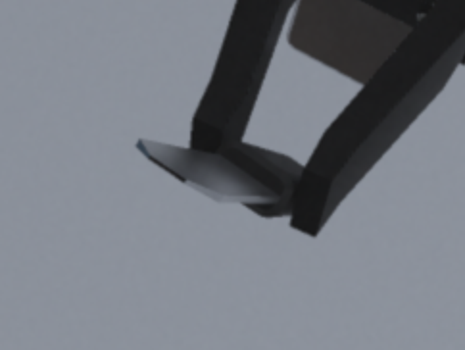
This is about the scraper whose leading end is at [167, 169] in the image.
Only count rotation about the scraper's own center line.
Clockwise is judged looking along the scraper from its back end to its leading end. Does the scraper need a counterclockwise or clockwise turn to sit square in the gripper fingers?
clockwise
